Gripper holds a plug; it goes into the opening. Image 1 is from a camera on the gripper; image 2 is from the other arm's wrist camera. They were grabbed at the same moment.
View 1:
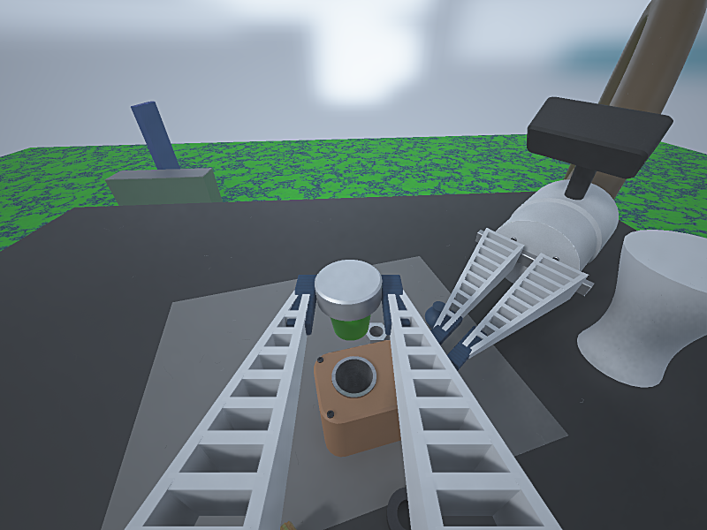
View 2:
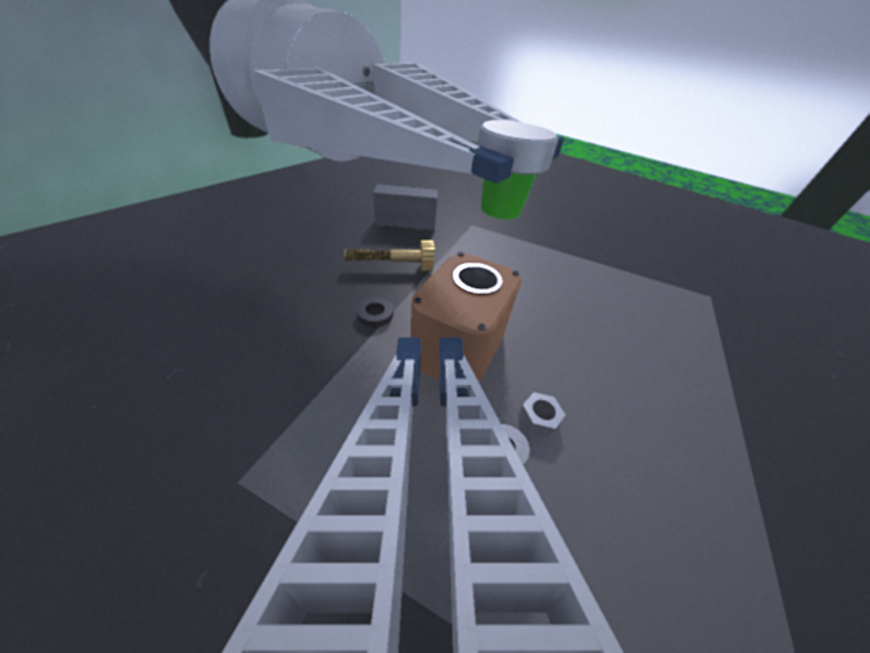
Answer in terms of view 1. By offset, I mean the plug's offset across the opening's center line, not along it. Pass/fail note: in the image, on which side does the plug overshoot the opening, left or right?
Left
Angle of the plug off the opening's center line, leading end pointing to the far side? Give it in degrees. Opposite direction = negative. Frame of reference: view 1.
1
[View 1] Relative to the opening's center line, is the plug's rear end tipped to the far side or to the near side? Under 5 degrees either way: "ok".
ok
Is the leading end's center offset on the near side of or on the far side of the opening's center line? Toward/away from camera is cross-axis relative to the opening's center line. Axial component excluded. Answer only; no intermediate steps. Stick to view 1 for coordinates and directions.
far side
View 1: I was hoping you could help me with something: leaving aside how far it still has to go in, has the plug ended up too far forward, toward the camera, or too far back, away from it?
back
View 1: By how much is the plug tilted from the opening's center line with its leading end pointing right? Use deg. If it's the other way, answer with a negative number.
1
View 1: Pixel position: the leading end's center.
(351, 326)
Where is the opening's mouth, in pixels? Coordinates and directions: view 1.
(354, 375)
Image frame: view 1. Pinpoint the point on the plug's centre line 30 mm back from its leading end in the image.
(348, 284)
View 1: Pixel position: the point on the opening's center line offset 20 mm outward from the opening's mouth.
(353, 355)
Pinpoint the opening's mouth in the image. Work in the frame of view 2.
(477, 277)
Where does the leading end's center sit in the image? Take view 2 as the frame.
(500, 210)
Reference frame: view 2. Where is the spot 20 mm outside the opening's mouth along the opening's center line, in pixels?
(484, 246)
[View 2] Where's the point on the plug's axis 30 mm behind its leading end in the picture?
(517, 139)
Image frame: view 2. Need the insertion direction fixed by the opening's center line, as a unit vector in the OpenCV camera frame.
[-0.08, 0.71, 0.70]
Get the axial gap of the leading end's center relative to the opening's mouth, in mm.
40 mm
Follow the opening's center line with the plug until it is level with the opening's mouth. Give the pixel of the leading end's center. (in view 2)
(484, 279)
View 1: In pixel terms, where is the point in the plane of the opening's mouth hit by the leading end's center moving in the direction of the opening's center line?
(352, 369)
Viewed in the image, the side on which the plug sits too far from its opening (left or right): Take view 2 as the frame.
Right
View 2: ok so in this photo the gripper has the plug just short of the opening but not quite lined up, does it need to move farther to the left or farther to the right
farther to the left
